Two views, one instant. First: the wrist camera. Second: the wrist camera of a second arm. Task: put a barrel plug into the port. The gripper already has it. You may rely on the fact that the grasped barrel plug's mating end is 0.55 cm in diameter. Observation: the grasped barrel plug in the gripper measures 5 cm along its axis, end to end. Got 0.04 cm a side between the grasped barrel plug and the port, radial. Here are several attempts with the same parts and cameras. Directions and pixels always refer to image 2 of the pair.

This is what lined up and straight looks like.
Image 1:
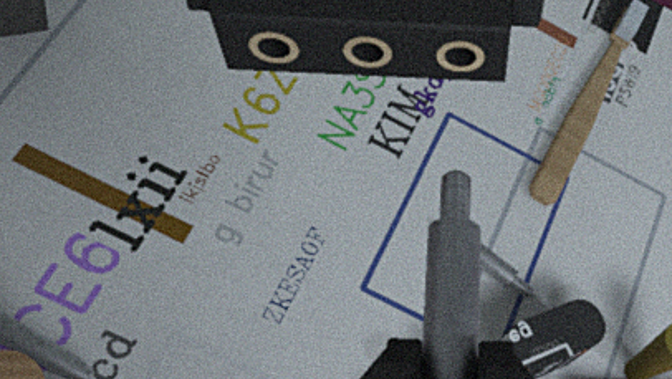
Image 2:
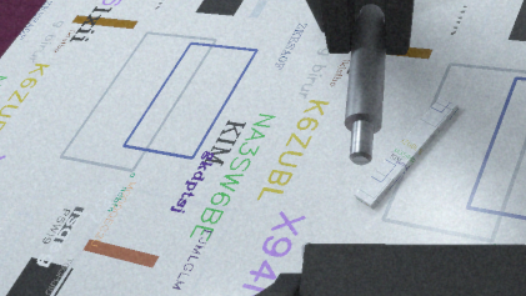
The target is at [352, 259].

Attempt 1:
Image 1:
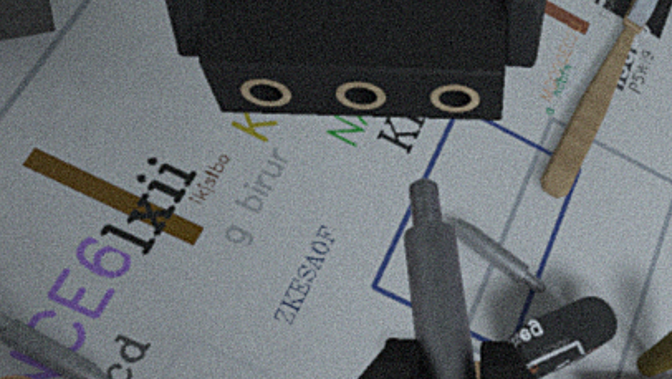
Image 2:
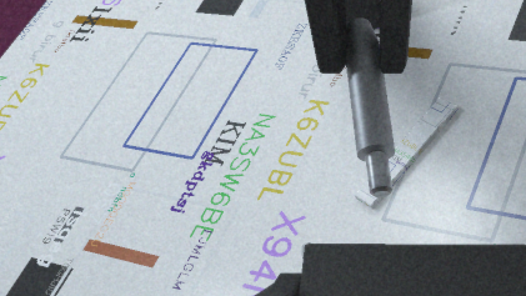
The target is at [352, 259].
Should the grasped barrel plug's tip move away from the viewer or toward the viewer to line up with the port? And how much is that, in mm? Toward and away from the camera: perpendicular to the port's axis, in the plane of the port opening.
0.6 mm toward

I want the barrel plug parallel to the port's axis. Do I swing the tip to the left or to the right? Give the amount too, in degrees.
10° left

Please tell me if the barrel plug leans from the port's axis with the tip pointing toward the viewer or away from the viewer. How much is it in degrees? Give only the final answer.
6° away

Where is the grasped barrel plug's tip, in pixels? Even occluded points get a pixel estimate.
[381, 194]

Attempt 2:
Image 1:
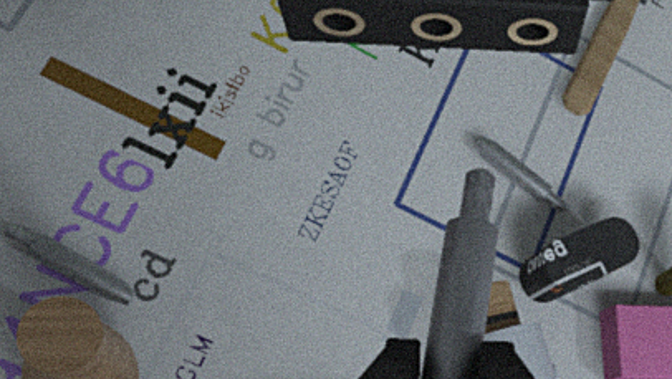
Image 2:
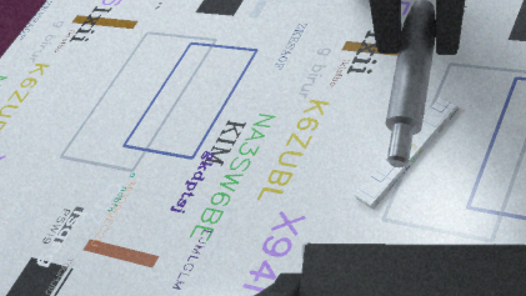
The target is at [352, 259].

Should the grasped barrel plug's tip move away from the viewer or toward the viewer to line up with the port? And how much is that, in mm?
1.8 mm toward

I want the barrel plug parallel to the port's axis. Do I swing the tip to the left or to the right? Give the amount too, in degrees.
6° right

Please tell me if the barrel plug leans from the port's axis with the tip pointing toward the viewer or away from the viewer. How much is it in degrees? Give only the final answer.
6° away

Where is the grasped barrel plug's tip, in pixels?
[397, 164]

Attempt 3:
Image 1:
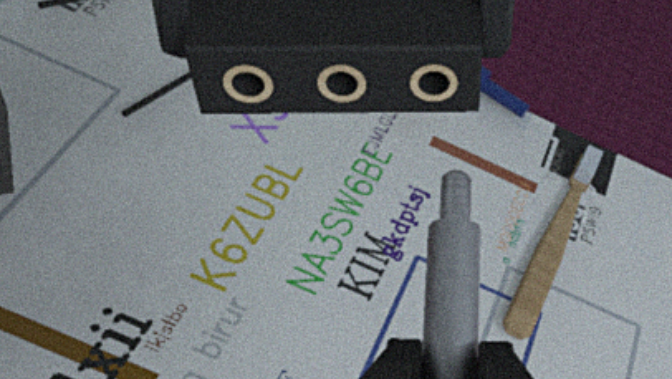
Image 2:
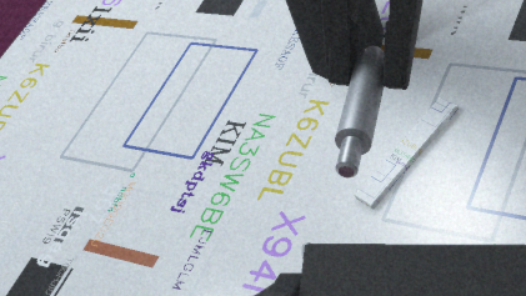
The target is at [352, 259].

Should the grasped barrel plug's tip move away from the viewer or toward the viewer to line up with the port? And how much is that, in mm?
1.6 mm toward

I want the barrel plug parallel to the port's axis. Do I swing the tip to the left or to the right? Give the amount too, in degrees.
6° right

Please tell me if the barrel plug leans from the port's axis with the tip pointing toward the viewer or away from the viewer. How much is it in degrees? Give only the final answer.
13° toward

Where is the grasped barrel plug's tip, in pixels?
[346, 172]
